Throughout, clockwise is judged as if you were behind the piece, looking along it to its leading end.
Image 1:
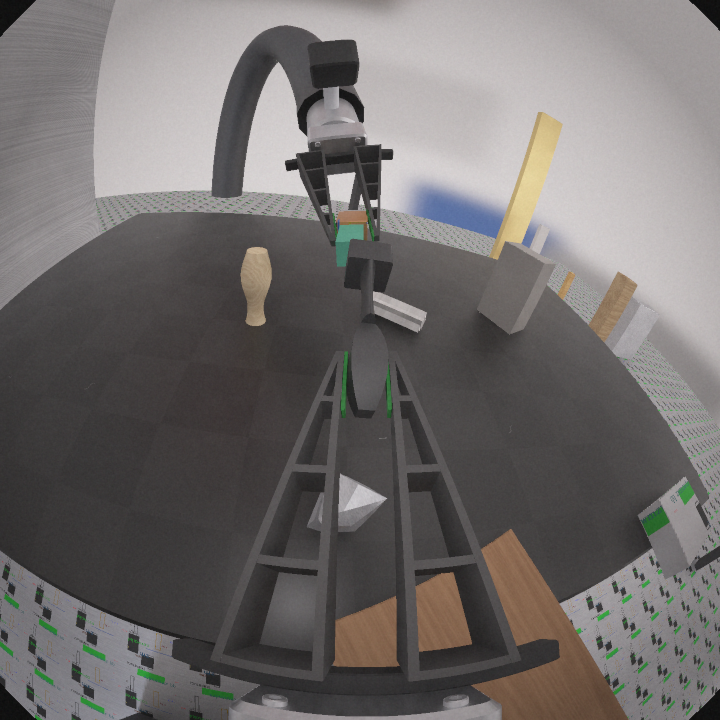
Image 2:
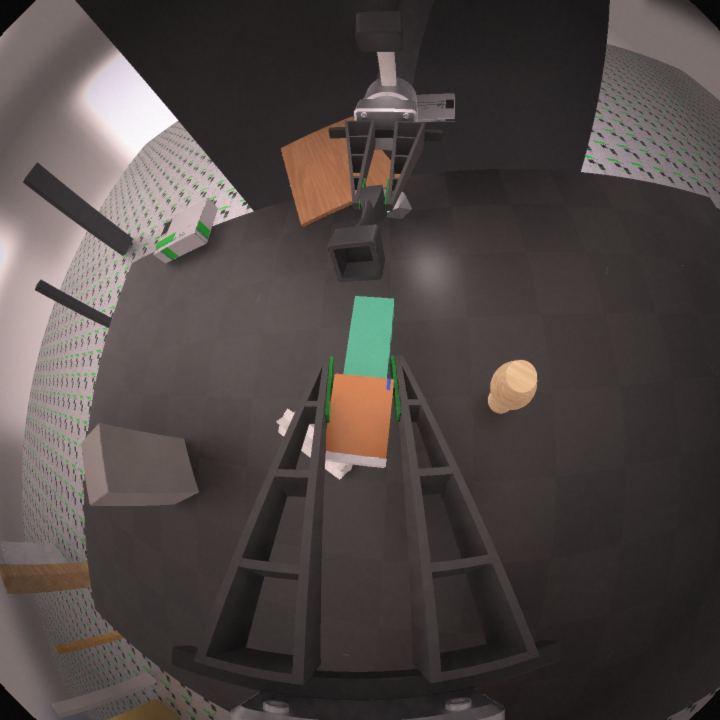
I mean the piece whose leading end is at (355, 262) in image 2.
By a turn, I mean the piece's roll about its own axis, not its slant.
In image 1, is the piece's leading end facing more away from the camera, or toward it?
Away
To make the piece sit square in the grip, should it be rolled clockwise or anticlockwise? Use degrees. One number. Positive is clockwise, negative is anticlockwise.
-10
